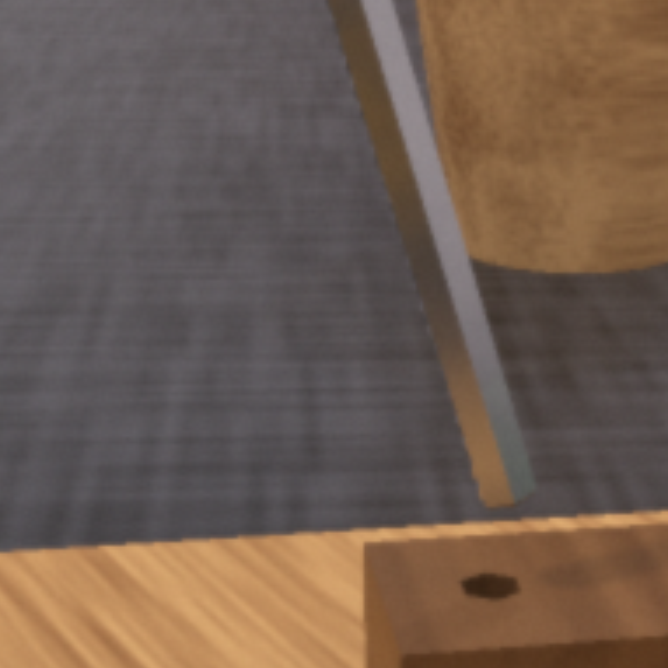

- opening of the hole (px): (490, 586)
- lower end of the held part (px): (509, 496)
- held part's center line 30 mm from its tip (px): (407, 161)
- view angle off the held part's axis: 68°
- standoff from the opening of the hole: 8 mm
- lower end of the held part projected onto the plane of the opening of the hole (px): (507, 584)
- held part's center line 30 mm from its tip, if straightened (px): (518, 146)

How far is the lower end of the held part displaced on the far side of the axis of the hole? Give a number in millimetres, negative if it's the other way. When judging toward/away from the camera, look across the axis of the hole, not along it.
0

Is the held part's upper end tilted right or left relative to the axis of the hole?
left
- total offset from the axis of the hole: 2 mm
